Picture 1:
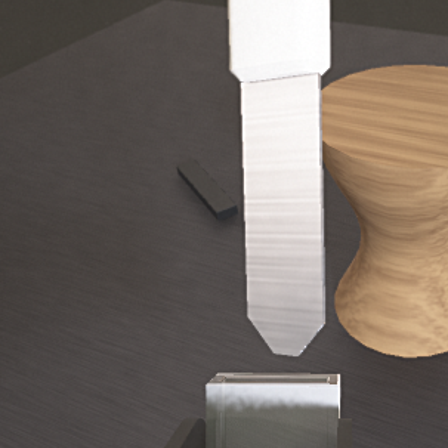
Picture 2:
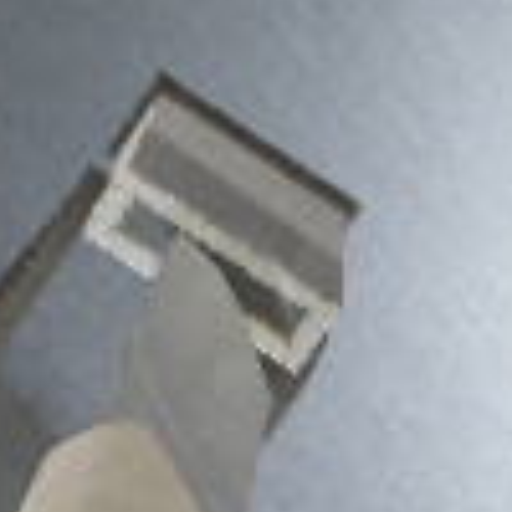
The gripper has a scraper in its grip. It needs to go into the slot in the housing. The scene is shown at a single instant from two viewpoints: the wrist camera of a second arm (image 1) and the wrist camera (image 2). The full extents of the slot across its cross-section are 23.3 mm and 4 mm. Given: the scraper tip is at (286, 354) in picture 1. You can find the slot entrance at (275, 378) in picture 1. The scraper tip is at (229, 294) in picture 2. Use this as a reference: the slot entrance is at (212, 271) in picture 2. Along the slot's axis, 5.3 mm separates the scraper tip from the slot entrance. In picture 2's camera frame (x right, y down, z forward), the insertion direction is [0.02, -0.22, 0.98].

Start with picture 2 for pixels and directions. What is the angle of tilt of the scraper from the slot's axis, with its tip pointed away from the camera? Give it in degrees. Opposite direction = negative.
-1

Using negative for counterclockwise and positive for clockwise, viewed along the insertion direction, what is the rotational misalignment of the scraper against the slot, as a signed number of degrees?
+29°

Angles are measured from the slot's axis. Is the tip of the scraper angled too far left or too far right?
Too far right

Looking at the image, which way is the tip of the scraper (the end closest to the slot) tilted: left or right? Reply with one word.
right

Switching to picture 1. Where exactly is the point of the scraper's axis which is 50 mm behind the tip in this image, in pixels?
(280, 130)

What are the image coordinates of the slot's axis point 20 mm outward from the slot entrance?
(276, 289)

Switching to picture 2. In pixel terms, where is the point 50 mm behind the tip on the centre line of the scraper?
(170, 484)

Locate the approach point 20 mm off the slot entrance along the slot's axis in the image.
(199, 331)

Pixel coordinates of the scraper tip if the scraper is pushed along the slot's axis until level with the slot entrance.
(232, 279)

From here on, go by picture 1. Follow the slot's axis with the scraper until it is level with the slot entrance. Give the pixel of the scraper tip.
(286, 377)
